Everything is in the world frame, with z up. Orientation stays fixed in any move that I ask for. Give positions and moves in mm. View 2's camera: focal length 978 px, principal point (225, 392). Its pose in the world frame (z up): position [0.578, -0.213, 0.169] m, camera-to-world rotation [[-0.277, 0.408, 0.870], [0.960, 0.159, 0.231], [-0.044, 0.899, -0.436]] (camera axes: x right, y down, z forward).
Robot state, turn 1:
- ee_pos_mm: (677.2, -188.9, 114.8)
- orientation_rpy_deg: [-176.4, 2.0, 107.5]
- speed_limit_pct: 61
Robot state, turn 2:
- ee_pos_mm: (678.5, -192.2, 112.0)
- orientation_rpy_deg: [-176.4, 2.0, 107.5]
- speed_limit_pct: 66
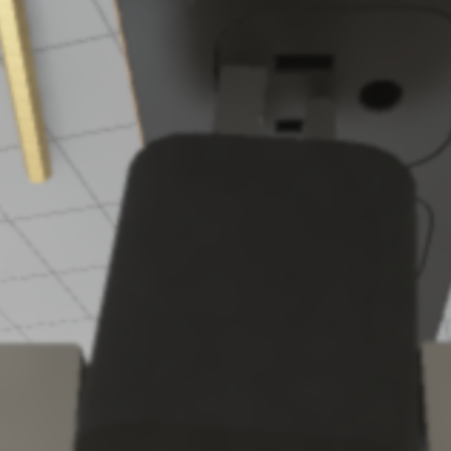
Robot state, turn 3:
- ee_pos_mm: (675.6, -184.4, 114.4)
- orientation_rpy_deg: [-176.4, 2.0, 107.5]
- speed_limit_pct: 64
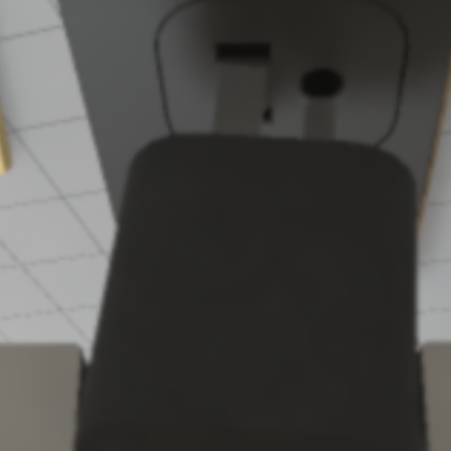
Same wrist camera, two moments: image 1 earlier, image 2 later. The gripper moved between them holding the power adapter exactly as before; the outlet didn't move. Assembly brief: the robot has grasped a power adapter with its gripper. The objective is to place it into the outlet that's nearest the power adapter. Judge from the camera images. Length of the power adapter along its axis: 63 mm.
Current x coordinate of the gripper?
675.6
